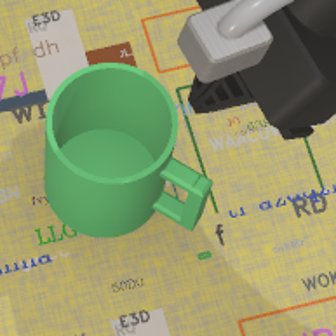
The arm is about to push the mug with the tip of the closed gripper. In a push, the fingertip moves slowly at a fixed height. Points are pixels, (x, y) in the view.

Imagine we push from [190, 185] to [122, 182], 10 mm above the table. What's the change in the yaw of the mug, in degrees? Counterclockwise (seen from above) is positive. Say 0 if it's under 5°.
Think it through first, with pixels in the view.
In the view, it goes mostly left.
The center of mass is at [115, 162]. Projected to the push's height, it's at [113, 180].
The push's line passes through the center of mass.
Pushing left, through the center of mass, slides it with almost no turn.
Answer: 0
